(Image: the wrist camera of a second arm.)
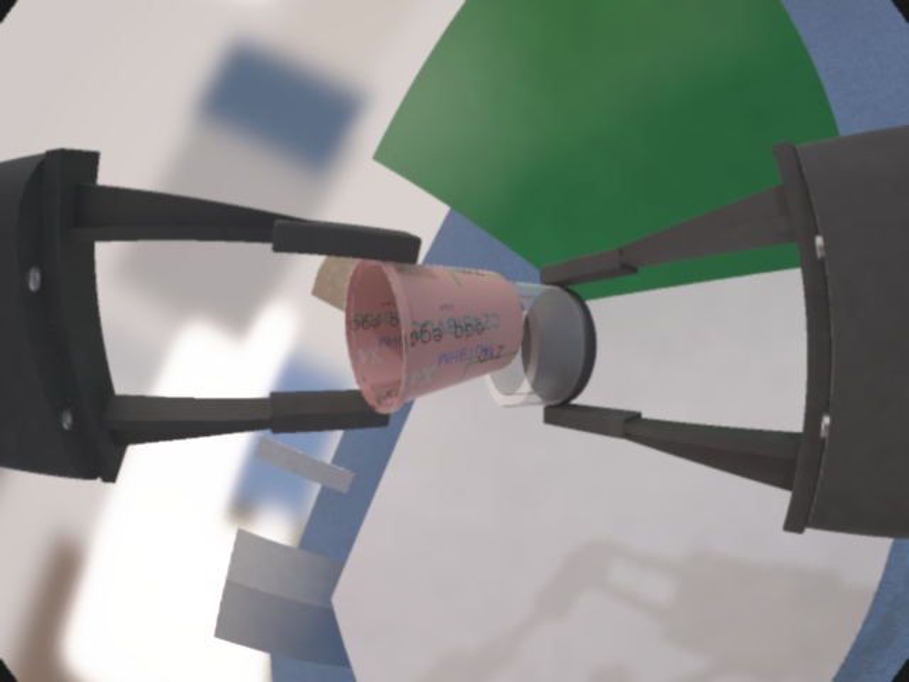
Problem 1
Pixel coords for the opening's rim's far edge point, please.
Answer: (485, 342)
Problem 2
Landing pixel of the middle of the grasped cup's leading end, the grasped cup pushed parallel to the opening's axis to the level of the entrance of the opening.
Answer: (510, 322)
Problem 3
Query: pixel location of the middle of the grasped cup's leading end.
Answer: (486, 321)
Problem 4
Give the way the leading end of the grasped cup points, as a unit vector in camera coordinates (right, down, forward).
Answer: [0.81, -0.12, 0.57]
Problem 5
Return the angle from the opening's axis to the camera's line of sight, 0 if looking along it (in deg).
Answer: 64°
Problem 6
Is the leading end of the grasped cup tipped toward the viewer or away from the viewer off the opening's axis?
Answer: away
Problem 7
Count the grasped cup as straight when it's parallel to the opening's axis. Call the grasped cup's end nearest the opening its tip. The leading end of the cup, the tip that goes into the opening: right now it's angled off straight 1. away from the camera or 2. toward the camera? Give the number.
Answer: 1
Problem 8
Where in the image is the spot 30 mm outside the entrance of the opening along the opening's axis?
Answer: (419, 343)
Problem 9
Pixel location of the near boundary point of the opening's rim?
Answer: (531, 347)
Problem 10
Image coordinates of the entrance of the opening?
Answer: (505, 344)
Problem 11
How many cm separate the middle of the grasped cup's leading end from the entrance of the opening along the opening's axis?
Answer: 0.9 cm
